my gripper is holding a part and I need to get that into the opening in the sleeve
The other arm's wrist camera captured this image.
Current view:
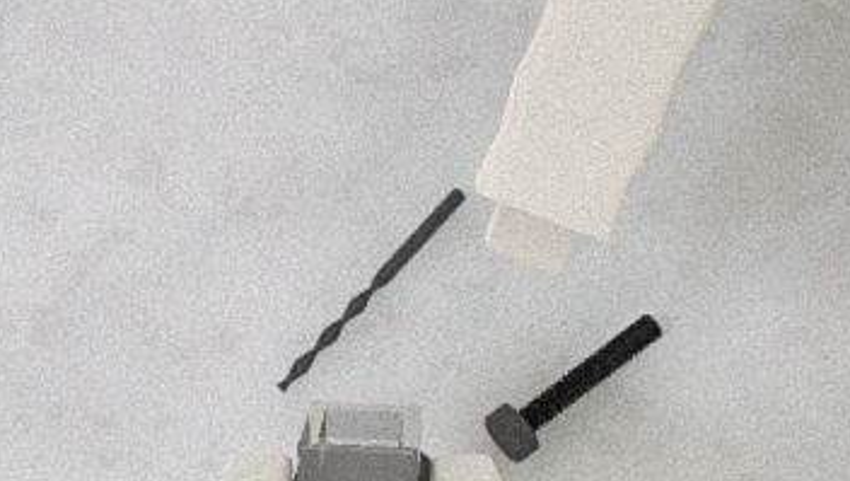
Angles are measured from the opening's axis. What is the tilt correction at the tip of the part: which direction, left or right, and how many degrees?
Right, 19°
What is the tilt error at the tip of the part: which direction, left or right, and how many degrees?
Left, 19°
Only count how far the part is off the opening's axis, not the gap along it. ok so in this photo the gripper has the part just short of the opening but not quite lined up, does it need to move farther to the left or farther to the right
farther to the left
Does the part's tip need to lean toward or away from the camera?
It needs to lean away from the camera.
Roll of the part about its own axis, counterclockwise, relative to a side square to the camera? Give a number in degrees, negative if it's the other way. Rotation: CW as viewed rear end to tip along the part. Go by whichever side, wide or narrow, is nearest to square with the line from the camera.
+8
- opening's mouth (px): (361, 424)
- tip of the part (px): (520, 256)
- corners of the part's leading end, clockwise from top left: (485, 239), (552, 264), (557, 275), (487, 249)
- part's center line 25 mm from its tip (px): (612, 35)
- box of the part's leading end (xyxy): [485, 239, 557, 275]
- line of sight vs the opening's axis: 61°
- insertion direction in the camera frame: [0.00, 0.84, 0.54]
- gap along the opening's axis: 22.9 mm
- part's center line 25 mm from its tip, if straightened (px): (539, 22)
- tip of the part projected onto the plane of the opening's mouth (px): (506, 428)
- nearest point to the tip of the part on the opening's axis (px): (360, 253)
